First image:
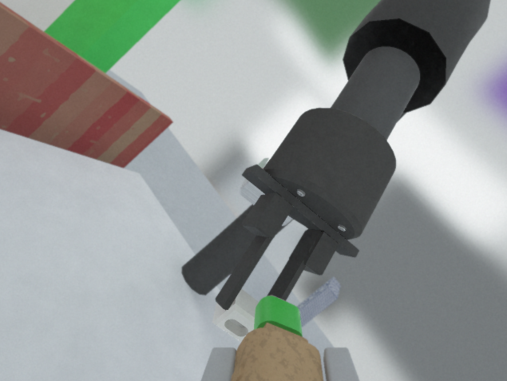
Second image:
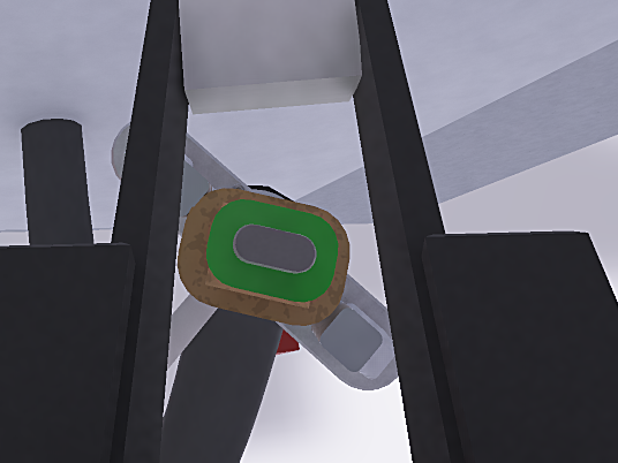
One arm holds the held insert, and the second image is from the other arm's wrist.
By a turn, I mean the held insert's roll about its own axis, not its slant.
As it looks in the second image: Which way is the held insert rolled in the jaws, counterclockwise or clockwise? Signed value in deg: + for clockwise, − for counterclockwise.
-28.7
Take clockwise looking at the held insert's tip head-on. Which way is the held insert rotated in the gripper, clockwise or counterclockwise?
counterclockwise
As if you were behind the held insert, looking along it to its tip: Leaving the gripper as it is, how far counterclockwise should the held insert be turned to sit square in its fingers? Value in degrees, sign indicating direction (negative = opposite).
28.7
